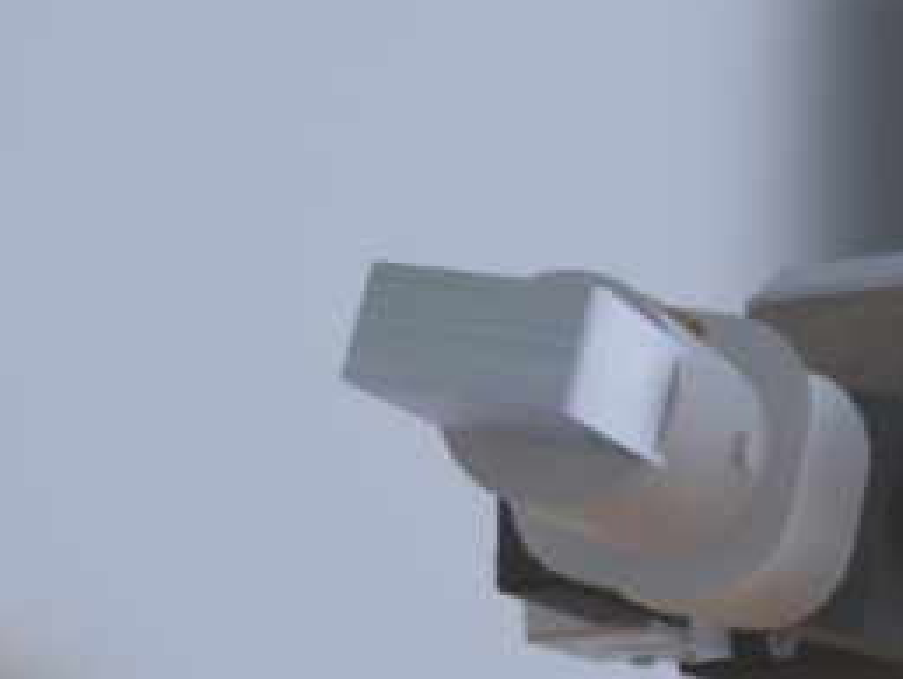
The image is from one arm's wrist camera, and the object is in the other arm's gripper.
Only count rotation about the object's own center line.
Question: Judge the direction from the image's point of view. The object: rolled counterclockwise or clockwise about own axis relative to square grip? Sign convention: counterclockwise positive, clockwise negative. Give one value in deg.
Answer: -15
